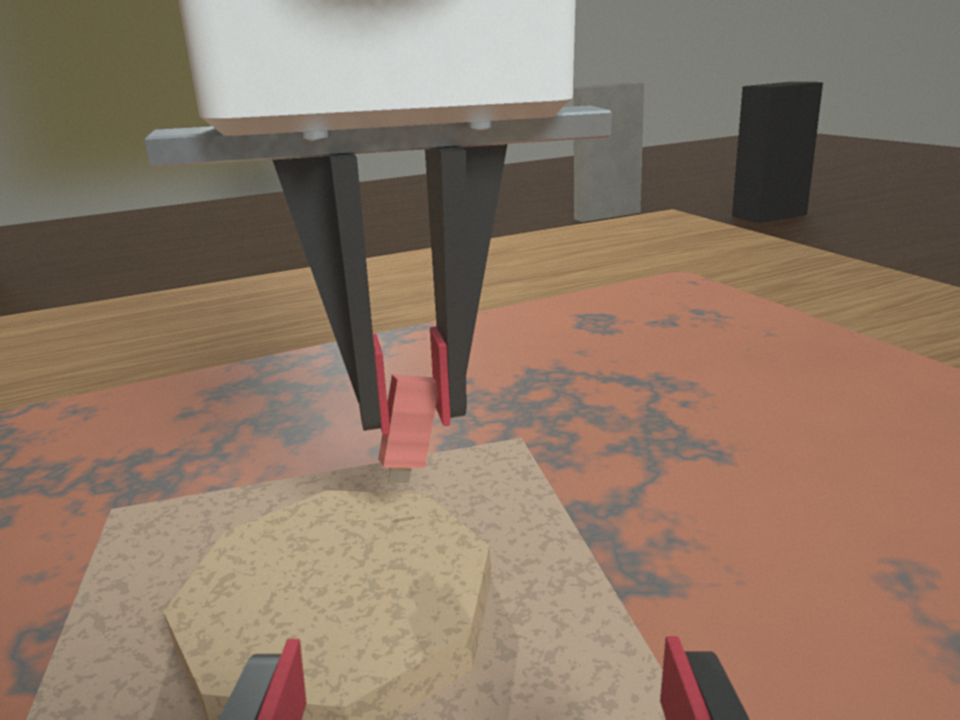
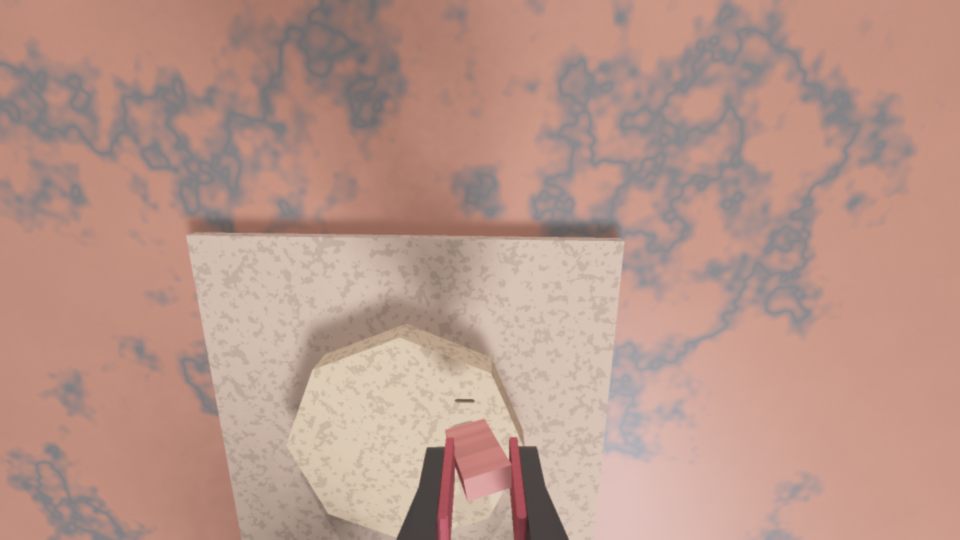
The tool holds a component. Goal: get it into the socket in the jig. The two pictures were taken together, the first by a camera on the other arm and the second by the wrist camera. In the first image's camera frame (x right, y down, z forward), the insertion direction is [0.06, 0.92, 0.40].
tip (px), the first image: (398, 482)
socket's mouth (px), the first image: (402, 519)
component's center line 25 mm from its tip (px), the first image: (413, 393)
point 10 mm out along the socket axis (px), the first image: (399, 489)
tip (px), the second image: (462, 424)
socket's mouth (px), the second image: (464, 401)
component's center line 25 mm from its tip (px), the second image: (485, 473)
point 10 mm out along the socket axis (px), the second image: (462, 420)
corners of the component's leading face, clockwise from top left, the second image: (452, 425), (471, 419), (472, 423), (452, 428)
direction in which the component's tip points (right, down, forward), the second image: [-0.26, -0.12, 0.96]
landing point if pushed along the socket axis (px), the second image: (464, 400)
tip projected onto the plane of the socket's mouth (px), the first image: (402, 519)
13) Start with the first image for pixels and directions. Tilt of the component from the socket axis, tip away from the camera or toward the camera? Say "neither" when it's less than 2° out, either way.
toward
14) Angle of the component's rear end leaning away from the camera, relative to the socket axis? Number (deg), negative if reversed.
10.2
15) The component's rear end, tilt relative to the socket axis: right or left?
right
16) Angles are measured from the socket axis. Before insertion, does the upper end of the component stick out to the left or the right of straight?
right
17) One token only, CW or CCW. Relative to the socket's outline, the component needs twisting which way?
CW
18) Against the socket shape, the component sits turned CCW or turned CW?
CCW
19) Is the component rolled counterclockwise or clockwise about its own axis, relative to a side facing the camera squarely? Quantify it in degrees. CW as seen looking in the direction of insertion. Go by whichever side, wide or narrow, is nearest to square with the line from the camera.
counterclockwise, 20.3°
